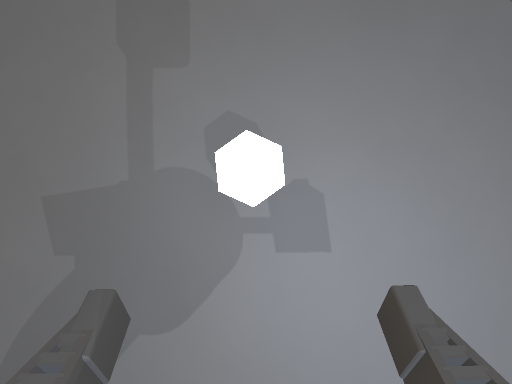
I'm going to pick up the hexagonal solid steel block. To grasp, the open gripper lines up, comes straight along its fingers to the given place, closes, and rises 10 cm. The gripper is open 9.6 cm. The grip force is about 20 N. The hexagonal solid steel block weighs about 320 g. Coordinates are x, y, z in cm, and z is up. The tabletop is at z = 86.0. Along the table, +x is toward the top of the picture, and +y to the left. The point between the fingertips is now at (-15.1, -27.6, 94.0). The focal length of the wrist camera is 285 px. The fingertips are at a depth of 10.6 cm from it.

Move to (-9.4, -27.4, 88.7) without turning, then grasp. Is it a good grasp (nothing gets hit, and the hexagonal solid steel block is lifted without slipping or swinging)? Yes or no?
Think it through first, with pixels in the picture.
Open fingertips: (162, 161) and (338, 159)
Their height above the table: 2.7 cm
Way in: clear.
The fingers overlap it by 2.6 cm from their tips.
Width at the pads: 3.4 cm
Once gripped, the pads press on it head-on.
Weight: about 320 g
Center of mass: (250, 170)
The pads can hold that.
Answer: Yes

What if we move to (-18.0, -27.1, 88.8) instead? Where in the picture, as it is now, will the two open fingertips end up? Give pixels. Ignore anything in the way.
(158, 314) and (330, 311)

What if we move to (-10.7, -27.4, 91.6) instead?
(142, 185) and (356, 183)

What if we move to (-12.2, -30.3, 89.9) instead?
(212, 213) and (399, 211)

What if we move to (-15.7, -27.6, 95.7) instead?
(100, 348) and (406, 343)
